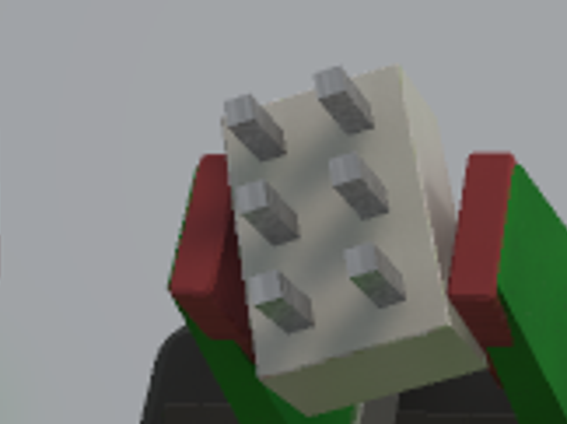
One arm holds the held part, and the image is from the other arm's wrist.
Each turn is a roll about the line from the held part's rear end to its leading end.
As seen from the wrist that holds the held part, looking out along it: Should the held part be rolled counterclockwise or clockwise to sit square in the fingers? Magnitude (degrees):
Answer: 17 degrees counterclockwise
